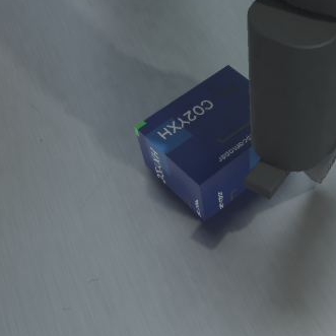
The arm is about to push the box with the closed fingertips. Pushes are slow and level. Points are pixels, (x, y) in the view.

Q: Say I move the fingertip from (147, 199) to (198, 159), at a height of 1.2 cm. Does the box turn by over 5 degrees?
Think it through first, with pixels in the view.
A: In the view, it goes mostly right.
The center of mass is at (217, 140).
The push's line passes through the center of mass.
Pushing right, through the center of mass, slides it with almost no turn.
Answer: No.
